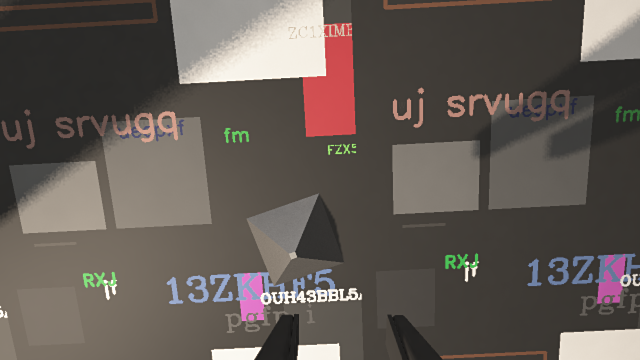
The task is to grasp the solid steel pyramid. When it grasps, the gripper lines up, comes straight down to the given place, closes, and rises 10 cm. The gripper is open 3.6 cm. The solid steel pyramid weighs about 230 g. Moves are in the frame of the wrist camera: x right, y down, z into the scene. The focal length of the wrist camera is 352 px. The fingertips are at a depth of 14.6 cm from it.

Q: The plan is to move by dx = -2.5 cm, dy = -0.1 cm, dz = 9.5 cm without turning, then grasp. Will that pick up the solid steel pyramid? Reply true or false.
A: false

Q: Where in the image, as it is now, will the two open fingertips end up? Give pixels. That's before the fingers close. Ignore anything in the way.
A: [270, 268] and [323, 269]

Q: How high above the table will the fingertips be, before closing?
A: 1.5 cm
